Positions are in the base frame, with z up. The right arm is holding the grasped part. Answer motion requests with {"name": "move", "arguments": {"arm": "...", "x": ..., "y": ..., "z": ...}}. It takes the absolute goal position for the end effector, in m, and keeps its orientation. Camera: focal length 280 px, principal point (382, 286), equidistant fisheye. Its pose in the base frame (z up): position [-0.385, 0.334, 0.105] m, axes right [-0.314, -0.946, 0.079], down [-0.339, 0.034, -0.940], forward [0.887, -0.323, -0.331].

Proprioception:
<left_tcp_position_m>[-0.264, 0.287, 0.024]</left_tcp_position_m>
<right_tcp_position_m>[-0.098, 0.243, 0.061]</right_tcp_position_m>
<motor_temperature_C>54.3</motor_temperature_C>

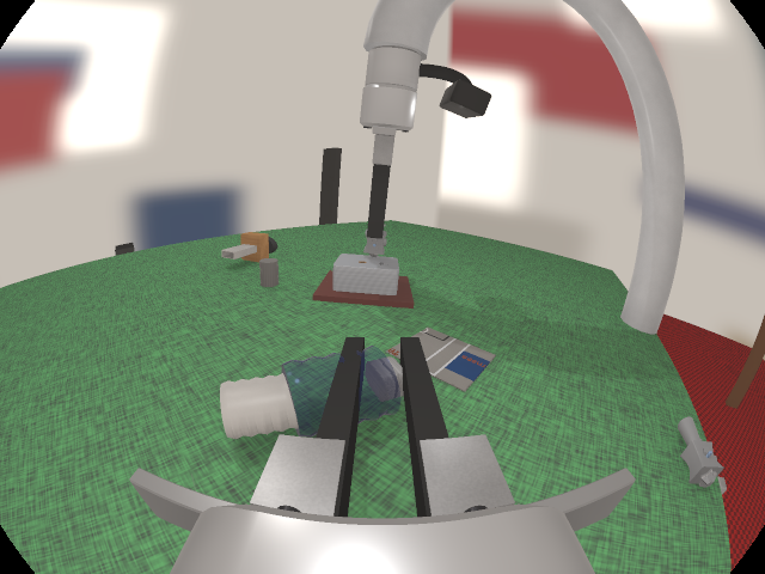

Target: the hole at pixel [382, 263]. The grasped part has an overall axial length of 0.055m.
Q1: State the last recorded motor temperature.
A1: 54.3 C
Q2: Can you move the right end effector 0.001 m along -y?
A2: {"name": "move", "arguments": {"arm": "right", "x": -0.098, "y": 0.242, "z": 0.061}}
